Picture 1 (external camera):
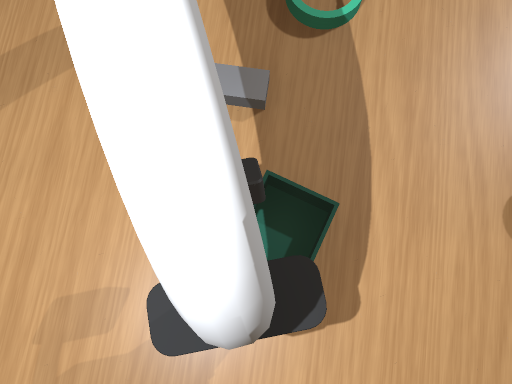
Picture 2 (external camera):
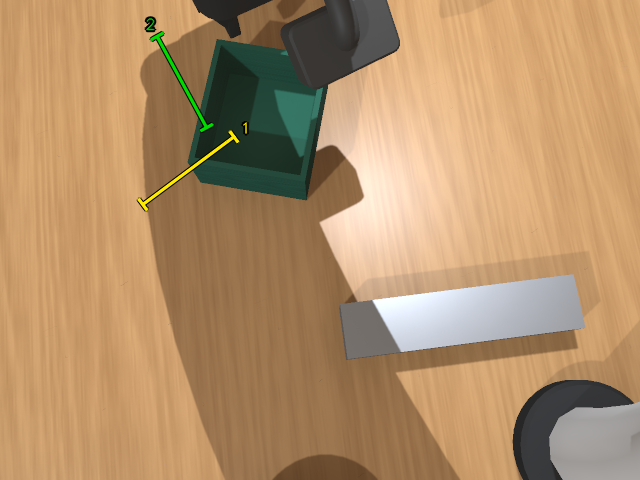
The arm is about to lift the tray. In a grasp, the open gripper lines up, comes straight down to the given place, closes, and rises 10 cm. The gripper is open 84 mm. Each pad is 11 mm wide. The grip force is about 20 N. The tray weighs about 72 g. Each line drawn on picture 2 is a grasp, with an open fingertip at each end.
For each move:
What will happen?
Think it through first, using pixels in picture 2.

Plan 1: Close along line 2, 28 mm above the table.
Open fingertips: [157, 36] and [206, 127]
Way in: a finger hits the tray at [197, 121].
Answer: A finger hits the tray on the way in.
